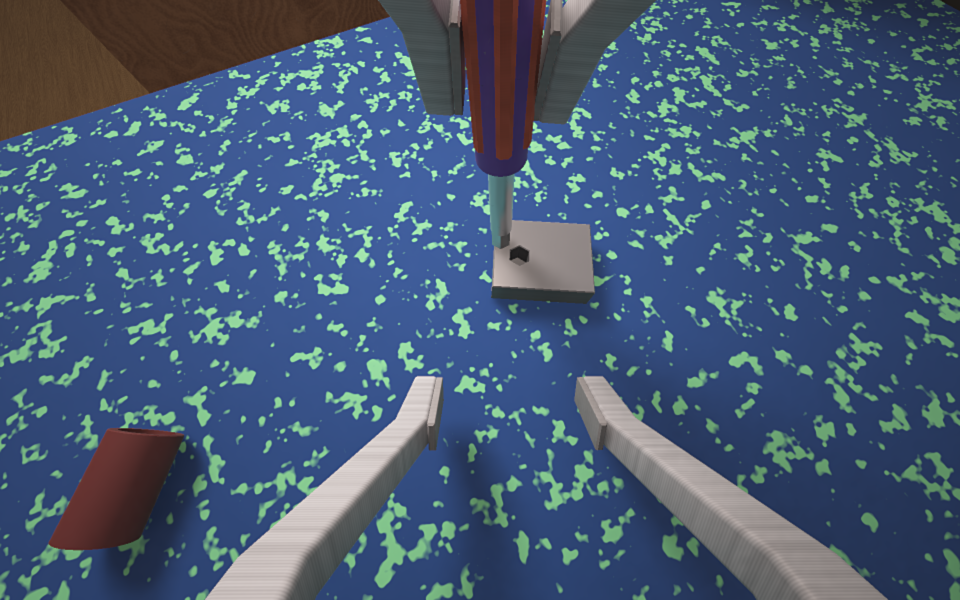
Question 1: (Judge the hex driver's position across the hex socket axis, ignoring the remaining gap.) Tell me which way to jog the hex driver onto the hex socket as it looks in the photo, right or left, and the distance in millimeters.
Right, 8.6 millimeters
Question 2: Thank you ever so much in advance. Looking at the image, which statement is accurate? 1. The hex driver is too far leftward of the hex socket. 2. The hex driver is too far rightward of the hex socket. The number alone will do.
1
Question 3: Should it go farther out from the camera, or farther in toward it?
Farther in toward the camera, 5.0 mm.
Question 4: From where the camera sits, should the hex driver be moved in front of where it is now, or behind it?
in front
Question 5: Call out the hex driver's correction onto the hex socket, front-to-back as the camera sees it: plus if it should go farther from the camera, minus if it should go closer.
-5.0 mm
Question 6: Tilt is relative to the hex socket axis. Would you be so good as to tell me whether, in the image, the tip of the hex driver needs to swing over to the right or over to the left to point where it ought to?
It needs to swing 4° over to the left.
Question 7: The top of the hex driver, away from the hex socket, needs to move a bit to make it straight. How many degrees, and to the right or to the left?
4° to the right
